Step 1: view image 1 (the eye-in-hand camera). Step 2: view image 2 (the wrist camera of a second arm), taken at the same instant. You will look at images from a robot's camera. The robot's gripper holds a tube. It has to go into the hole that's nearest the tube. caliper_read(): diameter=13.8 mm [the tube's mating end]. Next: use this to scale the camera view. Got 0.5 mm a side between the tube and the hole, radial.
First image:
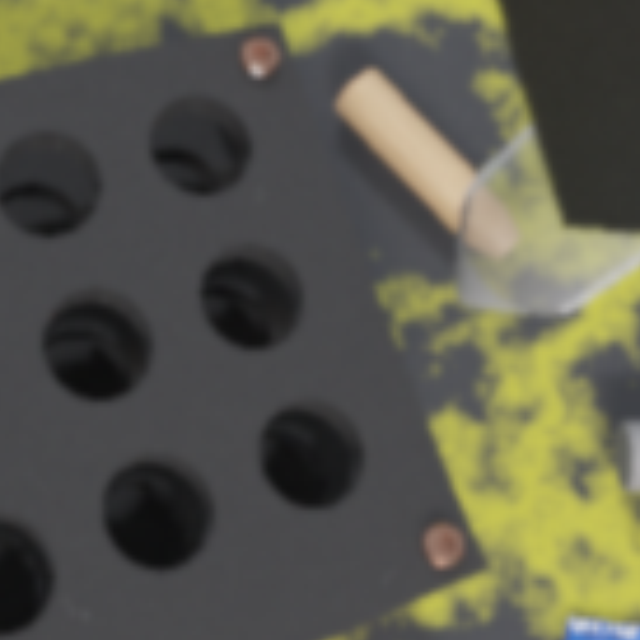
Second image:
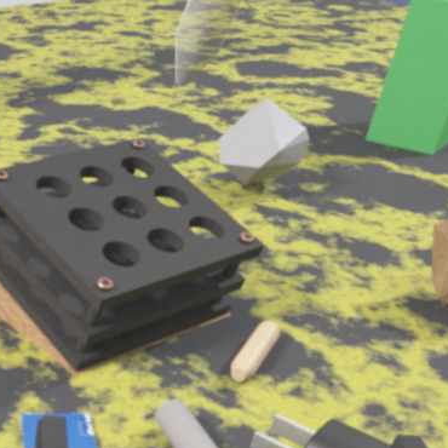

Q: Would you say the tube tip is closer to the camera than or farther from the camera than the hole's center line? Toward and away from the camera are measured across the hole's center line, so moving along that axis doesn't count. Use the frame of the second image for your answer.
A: farther
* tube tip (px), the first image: (472, 288)
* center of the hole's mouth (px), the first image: (312, 454)
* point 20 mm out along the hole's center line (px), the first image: (360, 418)
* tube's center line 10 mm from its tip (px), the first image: (522, 246)
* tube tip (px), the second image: (181, 83)
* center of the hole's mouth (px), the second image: (121, 253)
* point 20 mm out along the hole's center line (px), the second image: (137, 207)
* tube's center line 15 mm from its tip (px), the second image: (201, 32)
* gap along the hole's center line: 61.7 mm
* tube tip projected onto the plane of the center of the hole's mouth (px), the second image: (122, 247)
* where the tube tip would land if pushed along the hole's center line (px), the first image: (284, 440)
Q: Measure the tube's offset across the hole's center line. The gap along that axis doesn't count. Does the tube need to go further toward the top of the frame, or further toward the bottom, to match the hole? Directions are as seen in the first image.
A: Further toward the bottom
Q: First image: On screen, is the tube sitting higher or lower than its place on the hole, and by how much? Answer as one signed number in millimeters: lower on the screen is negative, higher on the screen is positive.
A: +1.0 mm
